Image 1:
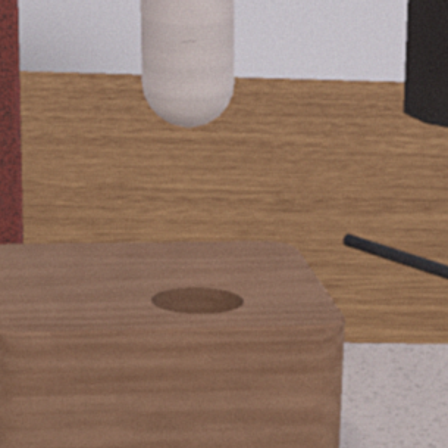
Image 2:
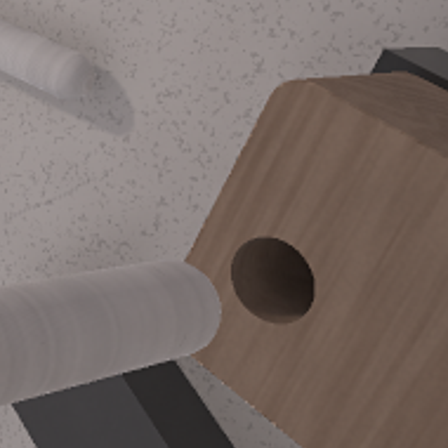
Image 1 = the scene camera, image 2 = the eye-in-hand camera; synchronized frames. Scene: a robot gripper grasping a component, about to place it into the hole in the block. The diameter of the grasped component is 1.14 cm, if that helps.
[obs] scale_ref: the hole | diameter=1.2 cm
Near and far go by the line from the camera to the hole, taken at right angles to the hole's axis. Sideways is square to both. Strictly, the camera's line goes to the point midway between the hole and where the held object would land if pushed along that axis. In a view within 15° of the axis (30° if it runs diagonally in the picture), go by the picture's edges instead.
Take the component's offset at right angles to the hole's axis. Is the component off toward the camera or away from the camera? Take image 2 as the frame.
toward the camera

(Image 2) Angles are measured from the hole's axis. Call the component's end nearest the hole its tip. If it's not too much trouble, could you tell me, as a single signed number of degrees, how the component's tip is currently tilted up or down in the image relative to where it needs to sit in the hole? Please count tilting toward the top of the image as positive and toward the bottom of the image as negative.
-3°

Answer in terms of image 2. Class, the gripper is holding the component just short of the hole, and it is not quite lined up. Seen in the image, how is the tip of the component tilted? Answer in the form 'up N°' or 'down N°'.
down 3°
